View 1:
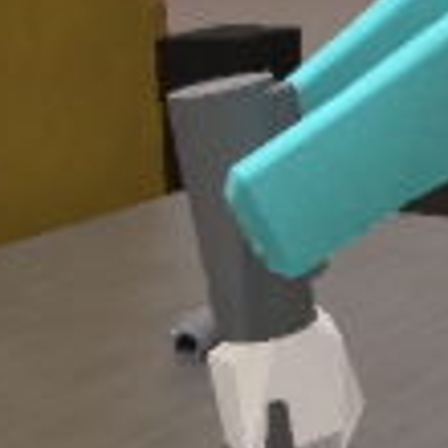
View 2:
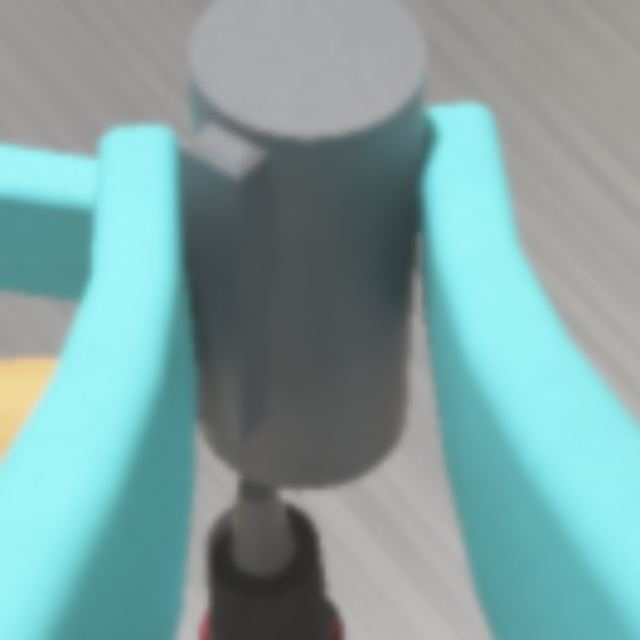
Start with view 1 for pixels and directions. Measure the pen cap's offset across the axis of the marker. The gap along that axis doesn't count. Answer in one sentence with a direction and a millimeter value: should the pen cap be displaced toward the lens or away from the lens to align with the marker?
It should be displaced 3.2 mm toward the lens.

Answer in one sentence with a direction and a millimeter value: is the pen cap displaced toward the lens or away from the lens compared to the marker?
It is displaced 3.2 mm away from the lens.

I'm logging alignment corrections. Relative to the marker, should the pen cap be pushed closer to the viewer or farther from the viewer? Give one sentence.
It should be pushed closer to the viewer.

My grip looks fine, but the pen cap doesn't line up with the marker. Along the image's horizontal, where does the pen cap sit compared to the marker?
To the left of it.

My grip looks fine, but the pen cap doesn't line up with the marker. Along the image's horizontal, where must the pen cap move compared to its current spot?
To the right of it.

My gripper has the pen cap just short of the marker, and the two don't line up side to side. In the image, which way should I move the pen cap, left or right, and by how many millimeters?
Right, 0.7 mm

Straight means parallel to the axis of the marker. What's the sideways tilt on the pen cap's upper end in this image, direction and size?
Left, 8°

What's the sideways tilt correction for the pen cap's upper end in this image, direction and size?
Right, 8°

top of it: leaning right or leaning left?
left
